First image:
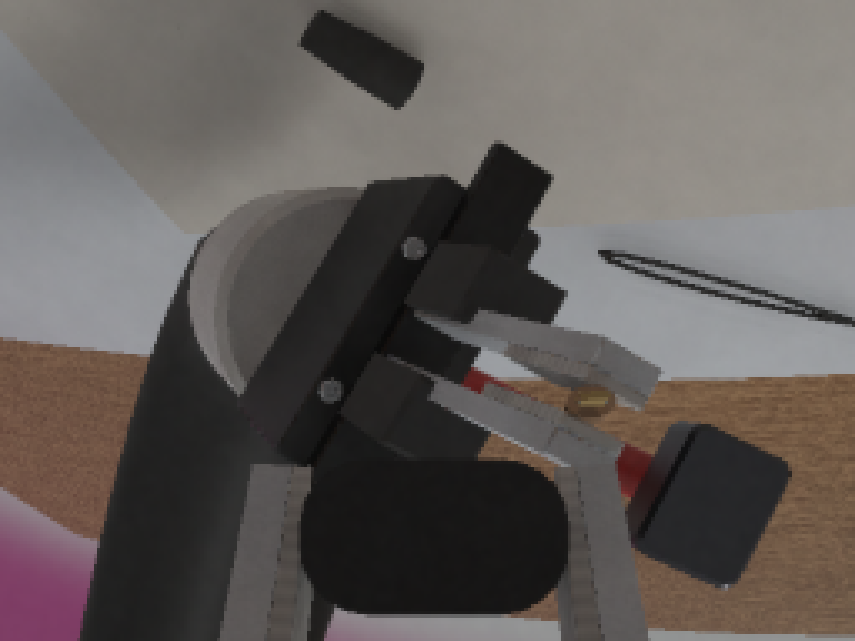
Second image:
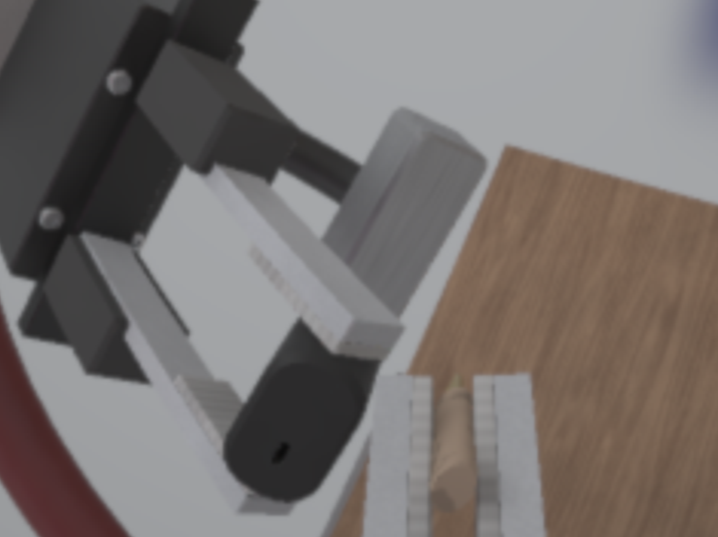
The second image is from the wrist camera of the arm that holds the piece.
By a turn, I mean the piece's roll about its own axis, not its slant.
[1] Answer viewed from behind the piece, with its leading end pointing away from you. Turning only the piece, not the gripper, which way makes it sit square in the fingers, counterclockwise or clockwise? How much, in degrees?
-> Counterclockwise, 29 degrees
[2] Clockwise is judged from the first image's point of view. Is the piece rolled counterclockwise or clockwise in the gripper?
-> Counterclockwise
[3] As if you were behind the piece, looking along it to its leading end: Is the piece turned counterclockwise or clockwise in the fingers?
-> Clockwise
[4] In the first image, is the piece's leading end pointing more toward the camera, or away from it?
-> Toward
